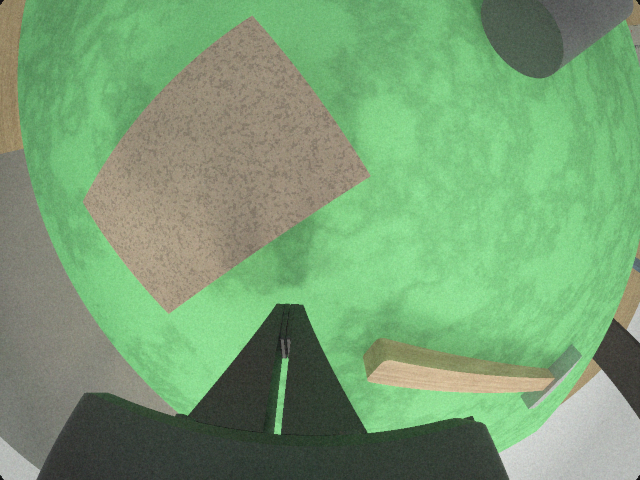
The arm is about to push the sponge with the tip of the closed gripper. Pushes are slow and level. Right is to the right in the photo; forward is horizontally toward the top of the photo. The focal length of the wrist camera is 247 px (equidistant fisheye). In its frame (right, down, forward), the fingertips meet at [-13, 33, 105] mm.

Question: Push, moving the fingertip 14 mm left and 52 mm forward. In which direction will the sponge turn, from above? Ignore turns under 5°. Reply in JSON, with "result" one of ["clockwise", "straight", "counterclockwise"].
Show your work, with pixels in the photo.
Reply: The push goes from [290, 313] to [246, 195].
In the photo, it goes mostly up.
The center of mass is at [203, 178]. Projected to the push's height, it's at [207, 177].
The push's line passes right of the center of mass.
Pushing up, right of the center of mass, turns it counterclockwise.
Answer: {"result": "counterclockwise"}

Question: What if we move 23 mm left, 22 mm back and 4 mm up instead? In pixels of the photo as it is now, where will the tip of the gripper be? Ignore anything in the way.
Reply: [247, 352]

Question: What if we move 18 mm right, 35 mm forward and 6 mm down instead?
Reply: [332, 233]

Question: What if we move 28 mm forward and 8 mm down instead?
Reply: [288, 247]

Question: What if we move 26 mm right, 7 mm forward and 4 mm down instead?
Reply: [349, 295]
